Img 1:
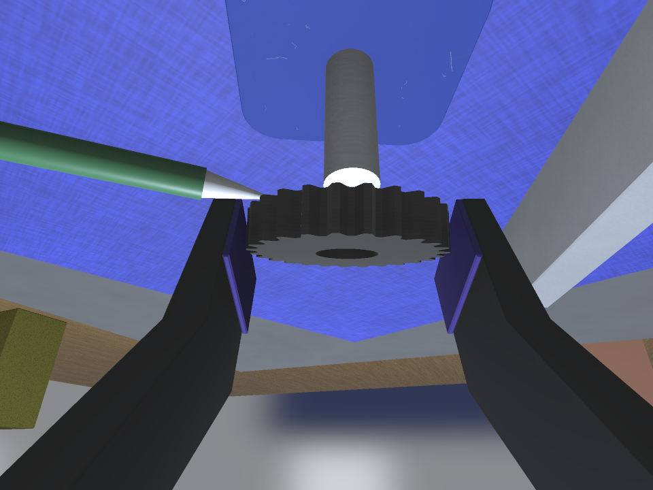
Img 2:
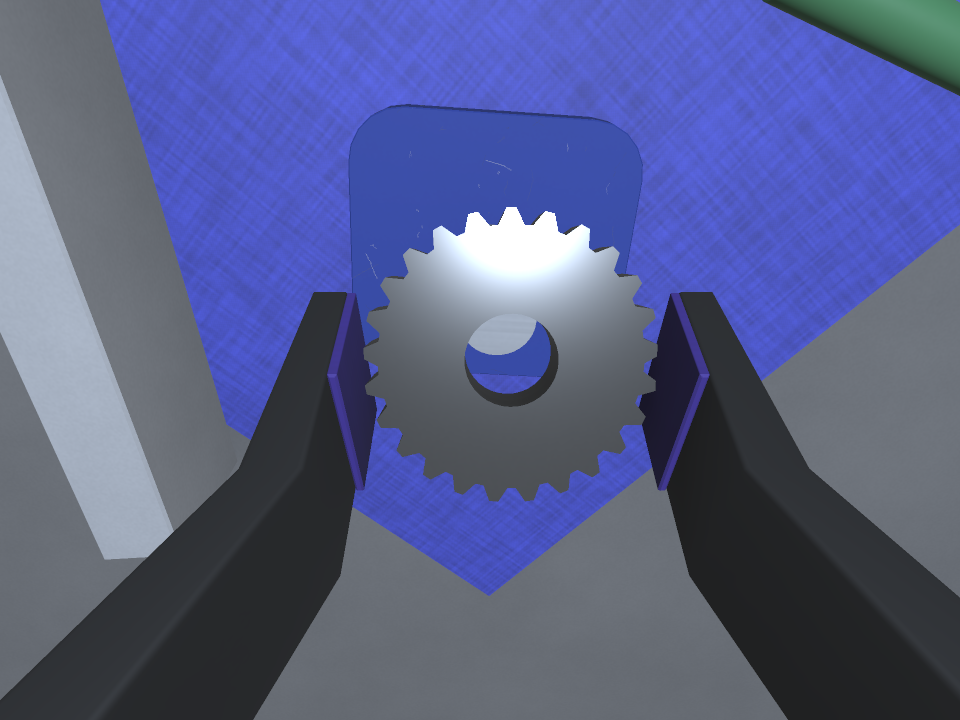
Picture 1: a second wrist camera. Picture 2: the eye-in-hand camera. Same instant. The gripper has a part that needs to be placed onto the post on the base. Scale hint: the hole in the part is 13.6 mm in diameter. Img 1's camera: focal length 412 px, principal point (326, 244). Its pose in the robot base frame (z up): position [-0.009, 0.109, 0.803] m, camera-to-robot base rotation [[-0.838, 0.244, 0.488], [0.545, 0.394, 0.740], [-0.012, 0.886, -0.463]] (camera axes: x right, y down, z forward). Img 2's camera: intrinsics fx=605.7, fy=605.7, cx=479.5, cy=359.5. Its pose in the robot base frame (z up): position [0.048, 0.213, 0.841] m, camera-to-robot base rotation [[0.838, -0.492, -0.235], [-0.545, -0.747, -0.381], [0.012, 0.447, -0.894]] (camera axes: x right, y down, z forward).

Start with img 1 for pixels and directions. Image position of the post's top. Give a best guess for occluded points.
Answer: (351, 185)

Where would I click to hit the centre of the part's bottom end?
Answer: (347, 214)

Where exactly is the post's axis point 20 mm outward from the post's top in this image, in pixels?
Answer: (353, 263)

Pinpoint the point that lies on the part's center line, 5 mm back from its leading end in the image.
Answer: (346, 237)

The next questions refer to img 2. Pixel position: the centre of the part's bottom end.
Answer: (507, 351)

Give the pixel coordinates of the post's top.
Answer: (497, 320)

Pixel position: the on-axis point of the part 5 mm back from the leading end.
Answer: (509, 356)

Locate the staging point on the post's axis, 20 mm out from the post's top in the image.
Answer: (502, 375)

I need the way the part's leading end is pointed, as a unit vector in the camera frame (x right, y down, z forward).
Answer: [-0.02, -0.17, 0.99]

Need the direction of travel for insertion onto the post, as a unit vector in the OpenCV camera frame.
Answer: [-0.01, -0.45, 0.89]

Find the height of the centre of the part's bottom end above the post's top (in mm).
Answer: 9 mm

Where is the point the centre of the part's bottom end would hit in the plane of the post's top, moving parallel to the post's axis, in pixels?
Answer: (505, 328)

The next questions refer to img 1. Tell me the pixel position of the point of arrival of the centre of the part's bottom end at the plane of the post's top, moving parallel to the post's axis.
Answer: (346, 181)

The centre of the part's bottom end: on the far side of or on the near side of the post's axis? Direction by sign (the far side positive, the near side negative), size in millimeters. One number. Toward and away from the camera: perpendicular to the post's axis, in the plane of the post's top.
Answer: -2

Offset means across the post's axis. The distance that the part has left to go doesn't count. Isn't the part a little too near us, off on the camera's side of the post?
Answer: Yes

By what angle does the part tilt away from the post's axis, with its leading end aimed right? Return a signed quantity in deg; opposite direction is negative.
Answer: 1

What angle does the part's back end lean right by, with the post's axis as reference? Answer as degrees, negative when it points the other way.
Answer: -1

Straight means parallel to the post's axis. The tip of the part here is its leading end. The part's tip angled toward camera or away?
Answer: toward

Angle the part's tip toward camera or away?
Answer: away

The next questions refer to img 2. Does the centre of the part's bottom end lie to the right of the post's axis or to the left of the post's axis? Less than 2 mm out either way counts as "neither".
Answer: neither

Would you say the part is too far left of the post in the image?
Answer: No
